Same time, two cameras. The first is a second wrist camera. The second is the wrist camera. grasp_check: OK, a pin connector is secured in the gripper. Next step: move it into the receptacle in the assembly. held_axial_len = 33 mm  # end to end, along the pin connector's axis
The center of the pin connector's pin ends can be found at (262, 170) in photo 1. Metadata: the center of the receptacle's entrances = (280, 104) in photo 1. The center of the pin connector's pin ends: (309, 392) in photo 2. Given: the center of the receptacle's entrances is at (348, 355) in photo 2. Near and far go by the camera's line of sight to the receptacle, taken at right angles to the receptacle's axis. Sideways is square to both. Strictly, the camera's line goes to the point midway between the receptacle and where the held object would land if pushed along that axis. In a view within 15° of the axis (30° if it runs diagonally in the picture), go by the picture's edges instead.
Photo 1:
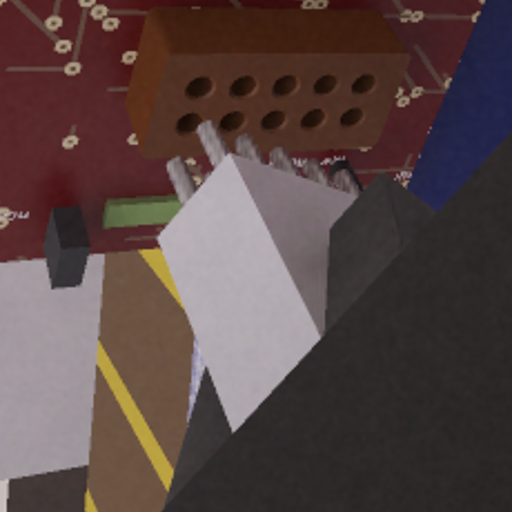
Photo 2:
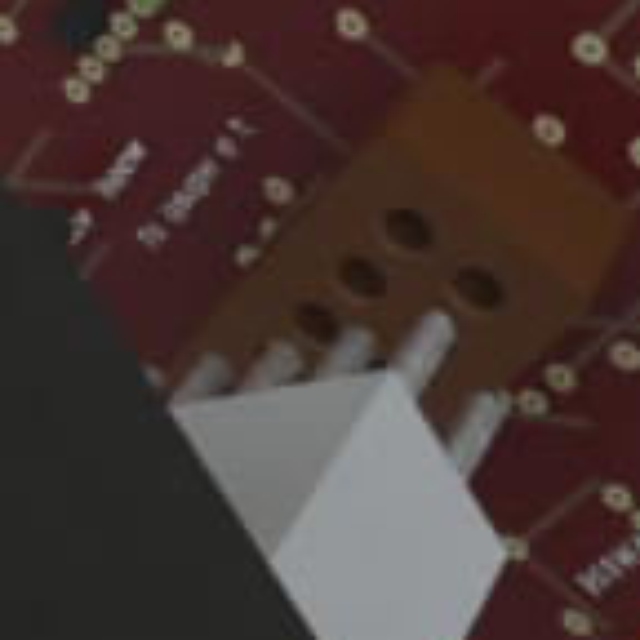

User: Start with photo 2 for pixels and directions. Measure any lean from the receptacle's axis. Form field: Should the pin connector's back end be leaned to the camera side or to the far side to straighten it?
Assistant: The back end should be leaned 3.0° to the camera side.

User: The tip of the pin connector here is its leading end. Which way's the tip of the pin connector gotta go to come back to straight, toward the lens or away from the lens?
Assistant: Away

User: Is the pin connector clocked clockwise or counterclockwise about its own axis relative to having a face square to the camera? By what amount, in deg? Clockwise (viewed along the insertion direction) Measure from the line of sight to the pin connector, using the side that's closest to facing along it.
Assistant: 33.1 deg clockwise

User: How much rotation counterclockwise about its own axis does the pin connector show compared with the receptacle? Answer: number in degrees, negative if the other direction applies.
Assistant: -25.5

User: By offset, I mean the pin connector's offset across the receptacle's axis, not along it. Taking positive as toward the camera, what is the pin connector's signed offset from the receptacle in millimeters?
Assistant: +5.0 mm

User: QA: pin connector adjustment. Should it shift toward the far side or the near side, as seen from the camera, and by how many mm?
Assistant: Far side, 5.0 mm
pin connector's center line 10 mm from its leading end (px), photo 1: (299, 241)
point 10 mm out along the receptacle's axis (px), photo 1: (311, 166)
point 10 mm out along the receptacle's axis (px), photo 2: (277, 464)
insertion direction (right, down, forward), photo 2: [0.47, -0.44, 0.76]
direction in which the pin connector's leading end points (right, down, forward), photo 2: [0.50, -0.47, 0.73]
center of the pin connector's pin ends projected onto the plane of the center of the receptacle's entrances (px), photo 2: (372, 297)
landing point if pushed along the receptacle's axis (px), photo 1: (238, 115)

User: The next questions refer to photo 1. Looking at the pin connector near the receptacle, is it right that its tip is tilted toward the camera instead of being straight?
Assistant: Yes
